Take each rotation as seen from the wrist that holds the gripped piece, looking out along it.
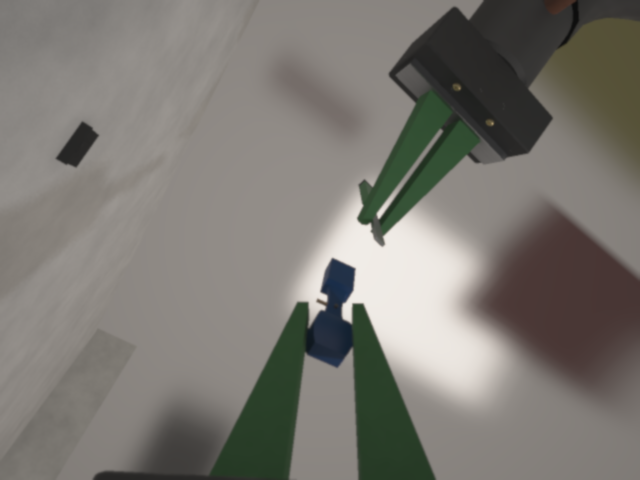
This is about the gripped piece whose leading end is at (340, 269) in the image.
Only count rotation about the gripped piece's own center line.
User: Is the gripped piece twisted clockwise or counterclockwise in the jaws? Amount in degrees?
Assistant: 25° clockwise
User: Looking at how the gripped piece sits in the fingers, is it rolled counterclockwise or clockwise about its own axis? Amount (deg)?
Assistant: 25° clockwise
